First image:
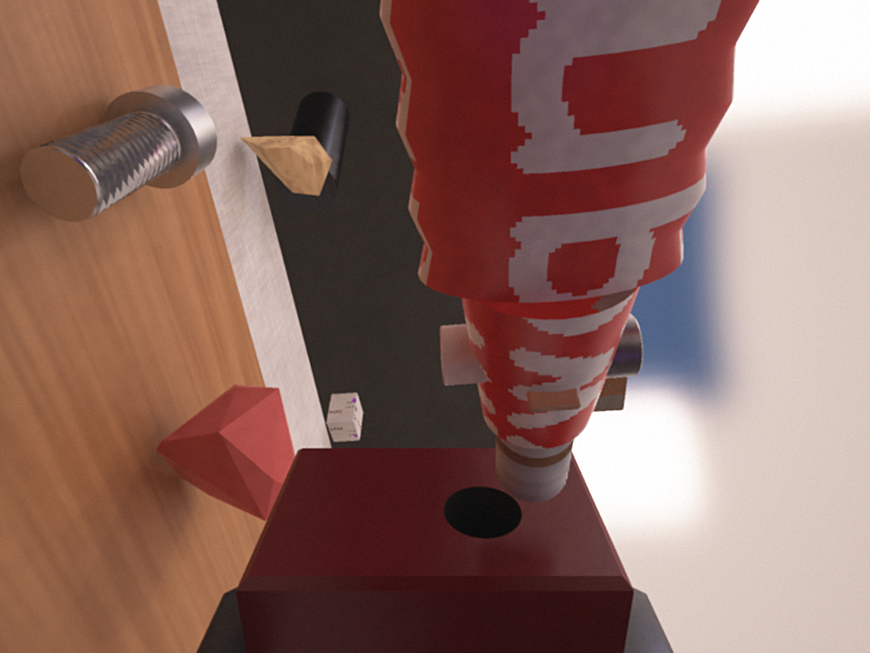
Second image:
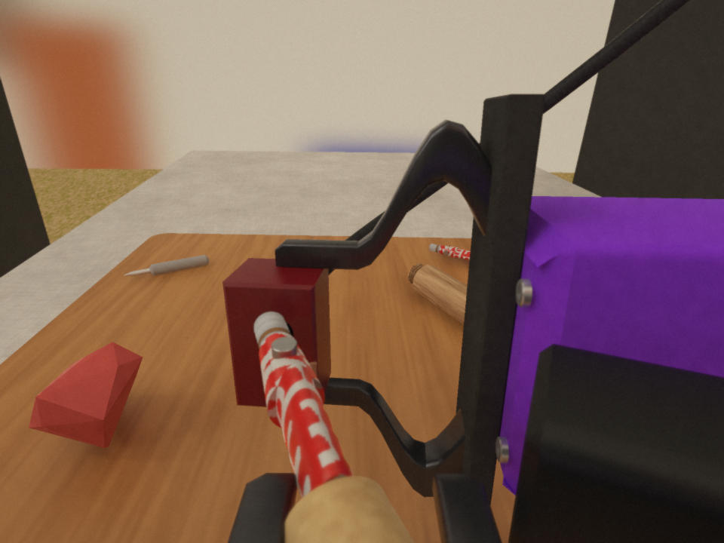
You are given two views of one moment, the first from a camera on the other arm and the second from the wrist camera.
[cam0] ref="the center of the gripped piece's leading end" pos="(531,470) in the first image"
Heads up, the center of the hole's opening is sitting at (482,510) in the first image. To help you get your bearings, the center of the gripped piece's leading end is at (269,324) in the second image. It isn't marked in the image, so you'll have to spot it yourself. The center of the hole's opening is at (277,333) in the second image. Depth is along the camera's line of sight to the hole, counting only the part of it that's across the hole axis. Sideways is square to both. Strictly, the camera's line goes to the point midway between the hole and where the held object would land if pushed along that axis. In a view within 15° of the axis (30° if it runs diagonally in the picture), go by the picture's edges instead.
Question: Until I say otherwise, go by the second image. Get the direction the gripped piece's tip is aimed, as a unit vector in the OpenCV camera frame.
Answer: [-0.36, -0.40, 0.84]
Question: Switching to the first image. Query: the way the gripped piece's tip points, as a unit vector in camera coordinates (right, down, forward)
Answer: [0.09, 0.69, 0.72]
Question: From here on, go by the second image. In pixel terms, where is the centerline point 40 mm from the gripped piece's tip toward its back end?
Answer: (331,503)
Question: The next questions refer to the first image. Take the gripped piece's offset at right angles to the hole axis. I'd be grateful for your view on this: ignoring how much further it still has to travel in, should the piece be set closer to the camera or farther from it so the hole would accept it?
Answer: closer
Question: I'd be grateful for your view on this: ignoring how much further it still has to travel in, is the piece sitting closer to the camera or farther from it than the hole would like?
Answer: farther
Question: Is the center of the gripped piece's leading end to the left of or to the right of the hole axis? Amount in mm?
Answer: Right, 4.0 mm
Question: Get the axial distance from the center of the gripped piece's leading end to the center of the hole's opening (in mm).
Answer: 4.2 mm
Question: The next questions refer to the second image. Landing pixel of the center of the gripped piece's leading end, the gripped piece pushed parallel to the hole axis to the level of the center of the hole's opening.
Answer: (275,315)
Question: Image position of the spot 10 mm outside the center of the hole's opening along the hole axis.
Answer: (261,359)
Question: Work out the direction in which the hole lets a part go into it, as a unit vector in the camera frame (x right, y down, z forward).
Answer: [0.10, -0.34, 0.93]
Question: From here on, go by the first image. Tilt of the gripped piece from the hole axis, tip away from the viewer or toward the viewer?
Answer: Away
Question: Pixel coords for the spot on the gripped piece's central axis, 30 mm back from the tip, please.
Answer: (559,134)
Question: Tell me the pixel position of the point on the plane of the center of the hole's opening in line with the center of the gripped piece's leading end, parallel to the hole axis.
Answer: (528,510)
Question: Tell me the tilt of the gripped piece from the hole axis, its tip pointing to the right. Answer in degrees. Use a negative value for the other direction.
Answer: 1
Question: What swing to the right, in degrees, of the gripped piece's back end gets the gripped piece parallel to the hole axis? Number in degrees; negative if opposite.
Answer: 1
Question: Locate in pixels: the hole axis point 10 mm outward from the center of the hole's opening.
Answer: (486,409)
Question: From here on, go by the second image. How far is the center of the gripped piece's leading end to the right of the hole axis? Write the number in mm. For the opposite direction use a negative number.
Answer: -2.1
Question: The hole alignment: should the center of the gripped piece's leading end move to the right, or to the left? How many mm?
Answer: Right, 2.1 mm
